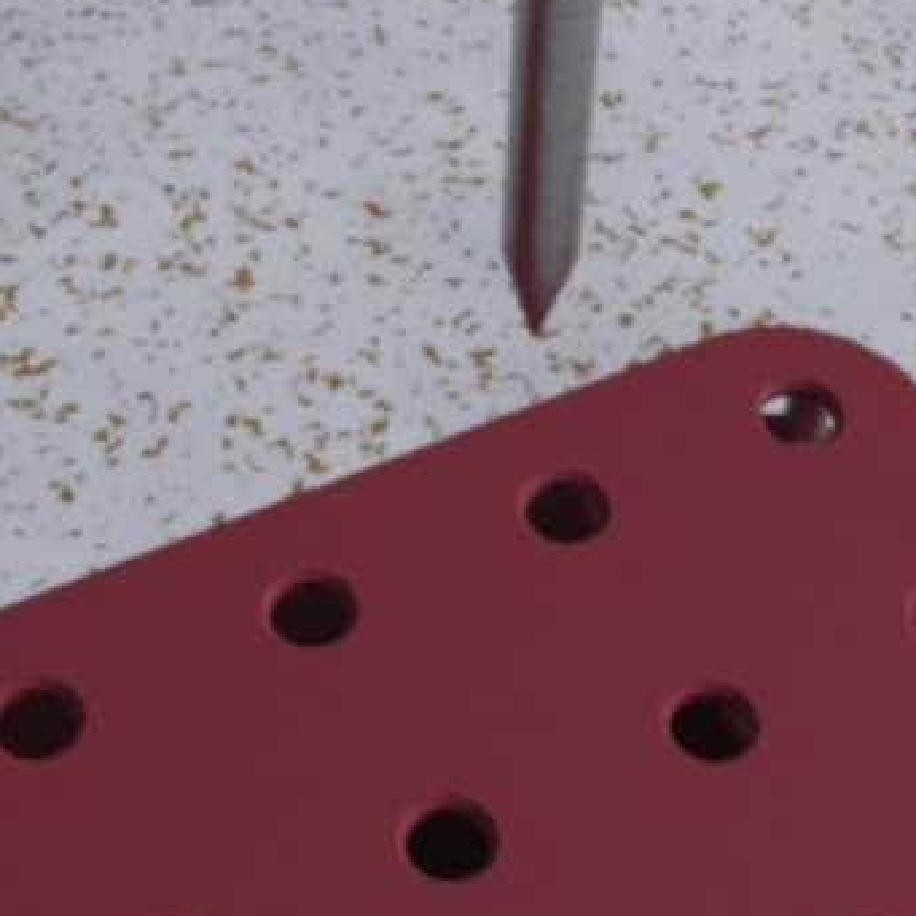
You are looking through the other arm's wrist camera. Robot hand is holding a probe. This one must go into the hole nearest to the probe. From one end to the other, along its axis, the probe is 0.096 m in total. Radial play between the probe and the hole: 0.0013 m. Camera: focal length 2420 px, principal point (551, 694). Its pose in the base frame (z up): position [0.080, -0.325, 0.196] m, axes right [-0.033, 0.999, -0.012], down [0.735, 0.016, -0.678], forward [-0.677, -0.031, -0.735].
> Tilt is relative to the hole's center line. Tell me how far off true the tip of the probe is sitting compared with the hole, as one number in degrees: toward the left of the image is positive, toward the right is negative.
-2°
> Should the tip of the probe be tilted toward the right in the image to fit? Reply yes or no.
no
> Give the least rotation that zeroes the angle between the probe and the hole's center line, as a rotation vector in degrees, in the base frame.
[-2, 2, 0]
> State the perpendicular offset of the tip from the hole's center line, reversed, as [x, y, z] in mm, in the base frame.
[0.7, -2.1, 0.1]
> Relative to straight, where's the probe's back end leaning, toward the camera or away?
It's leaning away from the camera.
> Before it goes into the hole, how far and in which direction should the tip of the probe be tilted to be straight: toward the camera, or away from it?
2° away from the camera
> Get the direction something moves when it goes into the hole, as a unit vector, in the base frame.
[-0.17, -0.11, -0.98]
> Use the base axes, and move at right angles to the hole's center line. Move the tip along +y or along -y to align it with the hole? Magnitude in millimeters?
2.1 mm -y
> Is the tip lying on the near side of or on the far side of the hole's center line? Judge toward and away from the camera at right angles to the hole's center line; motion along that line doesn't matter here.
Far side
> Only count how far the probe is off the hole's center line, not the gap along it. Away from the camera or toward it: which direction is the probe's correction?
Toward the camera.
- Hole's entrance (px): (447, 839)
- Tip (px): (534, 331)
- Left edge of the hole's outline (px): (404, 834)
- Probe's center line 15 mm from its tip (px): (547, 156)
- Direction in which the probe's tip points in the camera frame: [-0.06, 0.56, 0.83]
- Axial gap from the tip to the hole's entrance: 65.6 mm
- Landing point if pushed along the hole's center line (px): (472, 834)
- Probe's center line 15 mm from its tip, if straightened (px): (555, 161)
